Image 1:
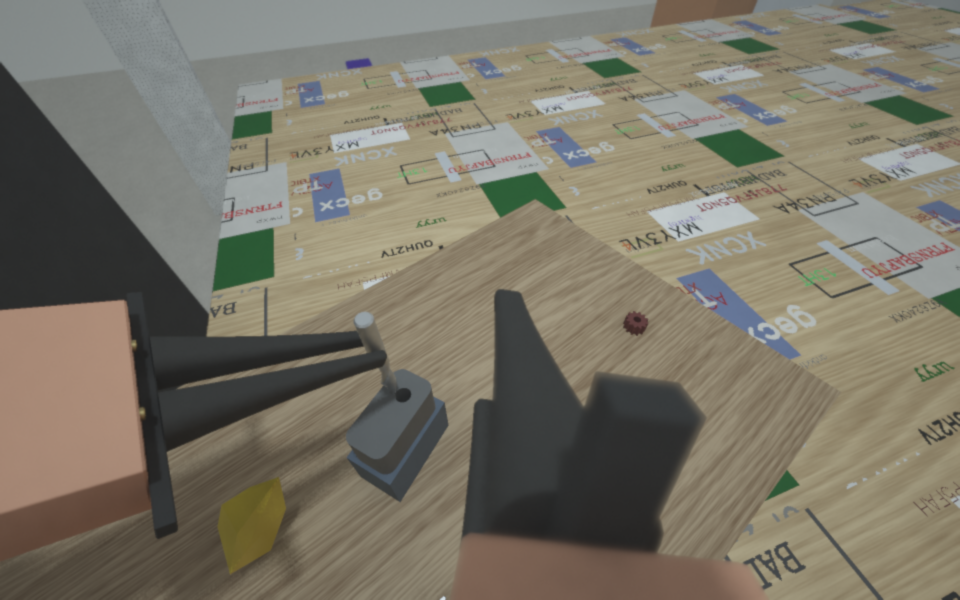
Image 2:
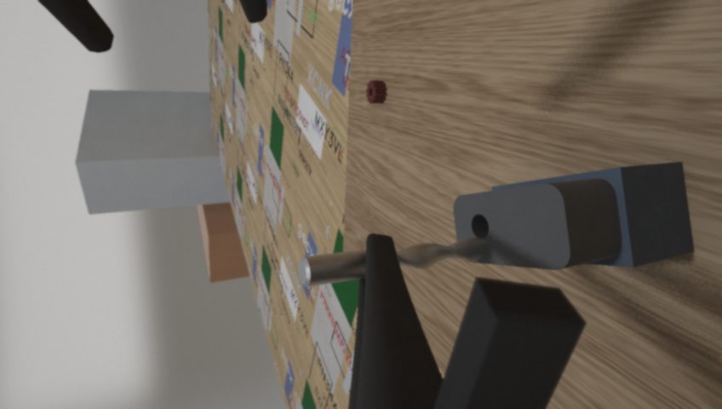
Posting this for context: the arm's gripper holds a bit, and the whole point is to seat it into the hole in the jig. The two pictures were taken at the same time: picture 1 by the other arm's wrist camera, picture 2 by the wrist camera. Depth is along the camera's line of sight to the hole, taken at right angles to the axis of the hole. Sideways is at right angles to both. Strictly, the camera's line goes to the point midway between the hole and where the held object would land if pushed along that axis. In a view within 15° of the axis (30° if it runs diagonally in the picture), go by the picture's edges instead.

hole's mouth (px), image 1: (403,395)
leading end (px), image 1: (391,388)
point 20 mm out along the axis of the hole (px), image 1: (397,379)
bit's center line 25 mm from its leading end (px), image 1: (384,371)
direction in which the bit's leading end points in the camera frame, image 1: [0.00, 0.61, 0.79]
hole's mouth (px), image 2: (479,226)
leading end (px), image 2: (481,248)
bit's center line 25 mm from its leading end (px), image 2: (435,254)
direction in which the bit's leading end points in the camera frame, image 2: [0.89, -0.05, 0.46]
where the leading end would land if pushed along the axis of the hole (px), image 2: (482,248)
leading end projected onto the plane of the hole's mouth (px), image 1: (391,389)
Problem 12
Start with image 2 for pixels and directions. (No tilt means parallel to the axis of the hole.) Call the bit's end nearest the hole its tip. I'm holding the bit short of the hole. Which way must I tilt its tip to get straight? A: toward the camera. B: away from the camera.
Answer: A
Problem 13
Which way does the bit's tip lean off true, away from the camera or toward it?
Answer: Away
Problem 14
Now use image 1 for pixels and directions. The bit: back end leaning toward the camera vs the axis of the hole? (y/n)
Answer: yes
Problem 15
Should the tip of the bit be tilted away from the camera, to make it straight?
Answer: No
